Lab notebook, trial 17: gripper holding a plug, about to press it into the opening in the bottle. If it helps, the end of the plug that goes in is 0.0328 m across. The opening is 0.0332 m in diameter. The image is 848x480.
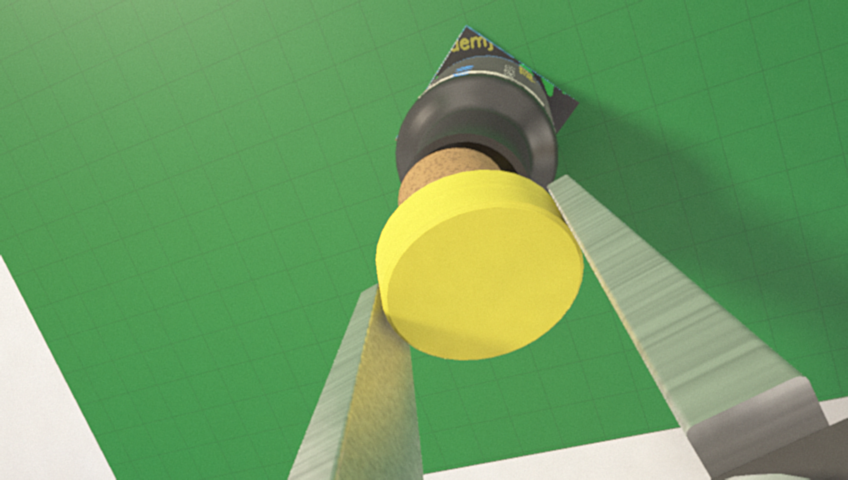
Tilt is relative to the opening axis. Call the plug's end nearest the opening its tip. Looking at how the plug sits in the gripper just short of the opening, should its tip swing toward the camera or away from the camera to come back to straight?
Its tip should swing 12° away from the camera.

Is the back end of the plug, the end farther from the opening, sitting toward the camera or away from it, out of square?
Away from it

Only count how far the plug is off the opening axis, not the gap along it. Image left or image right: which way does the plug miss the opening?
Image left

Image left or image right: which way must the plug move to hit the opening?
Image right

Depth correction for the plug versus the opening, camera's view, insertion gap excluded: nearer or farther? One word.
farther

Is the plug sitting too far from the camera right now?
No

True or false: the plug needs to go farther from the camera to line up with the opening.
True

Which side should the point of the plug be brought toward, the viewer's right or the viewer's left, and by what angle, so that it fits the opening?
The viewer's right, 19°

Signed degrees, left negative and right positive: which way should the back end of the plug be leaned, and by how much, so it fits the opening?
-19°

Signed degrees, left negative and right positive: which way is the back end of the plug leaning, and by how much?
+19°
